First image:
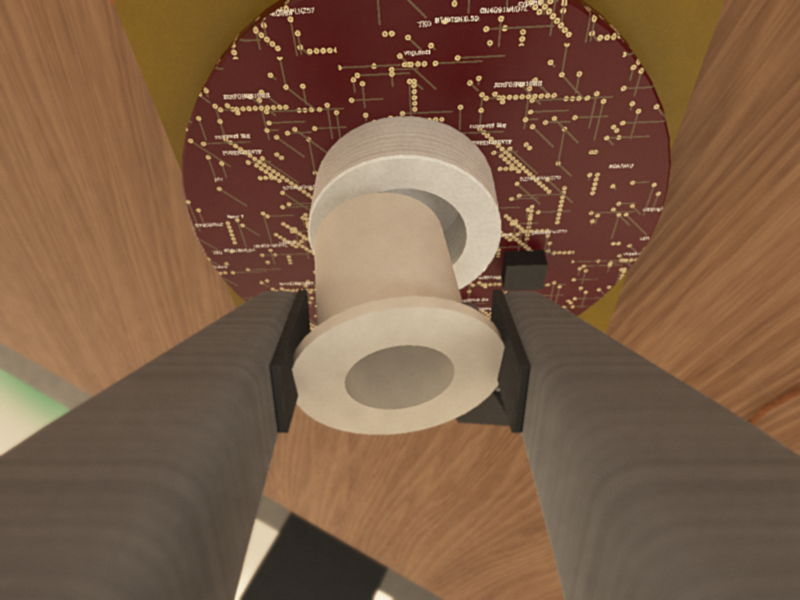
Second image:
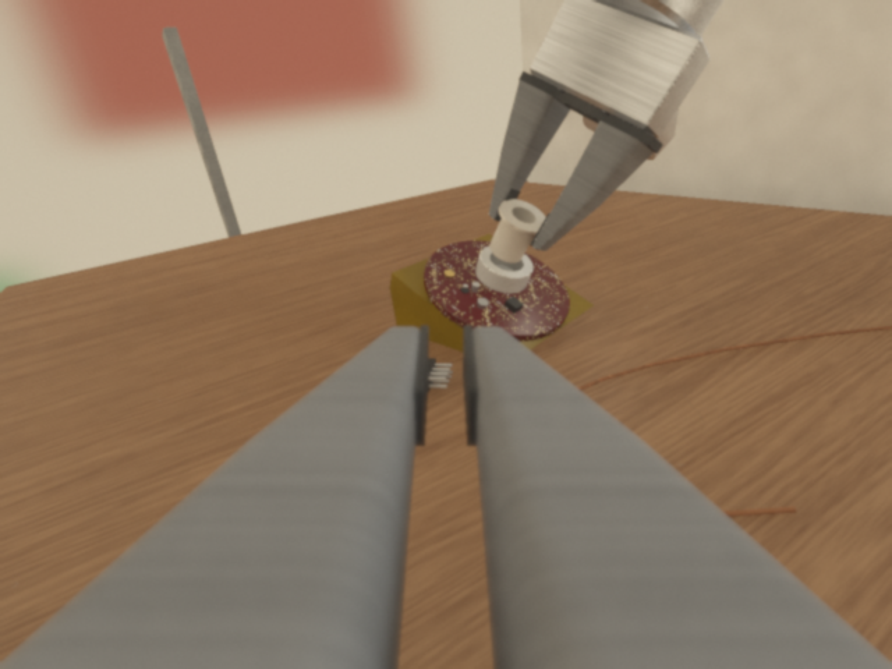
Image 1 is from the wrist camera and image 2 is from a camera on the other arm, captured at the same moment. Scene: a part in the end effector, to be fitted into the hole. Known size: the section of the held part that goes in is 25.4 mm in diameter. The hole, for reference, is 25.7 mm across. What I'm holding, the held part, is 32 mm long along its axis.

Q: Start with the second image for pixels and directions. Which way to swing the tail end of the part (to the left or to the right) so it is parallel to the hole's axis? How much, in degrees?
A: 6 degrees left

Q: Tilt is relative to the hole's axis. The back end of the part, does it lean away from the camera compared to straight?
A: No

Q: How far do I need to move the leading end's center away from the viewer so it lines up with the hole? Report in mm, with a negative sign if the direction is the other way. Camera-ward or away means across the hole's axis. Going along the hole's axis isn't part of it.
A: -4.9

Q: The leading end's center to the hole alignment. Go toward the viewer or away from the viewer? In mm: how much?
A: 4.9 mm toward
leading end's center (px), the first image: (379,245)
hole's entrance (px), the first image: (404,239)
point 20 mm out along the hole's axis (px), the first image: (404,312)
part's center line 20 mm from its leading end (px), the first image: (391,322)
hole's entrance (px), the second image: (506,260)
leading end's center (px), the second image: (506,250)
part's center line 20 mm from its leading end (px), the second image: (517,228)
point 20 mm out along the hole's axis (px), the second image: (514,237)
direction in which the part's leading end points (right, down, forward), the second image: [-0.28, 0.62, 0.73]
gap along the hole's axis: 4.8 mm
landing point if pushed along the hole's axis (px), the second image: (504,256)
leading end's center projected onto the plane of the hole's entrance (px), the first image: (380,229)

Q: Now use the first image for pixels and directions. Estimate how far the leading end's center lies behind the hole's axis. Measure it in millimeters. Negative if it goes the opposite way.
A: -2.6

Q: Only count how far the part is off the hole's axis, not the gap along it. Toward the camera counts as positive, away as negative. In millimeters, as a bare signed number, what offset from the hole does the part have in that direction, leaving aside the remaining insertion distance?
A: 2.6

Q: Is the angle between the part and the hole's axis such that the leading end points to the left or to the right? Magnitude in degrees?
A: 8 degrees left

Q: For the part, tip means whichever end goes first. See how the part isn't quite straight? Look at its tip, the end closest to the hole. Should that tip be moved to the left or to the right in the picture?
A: Right
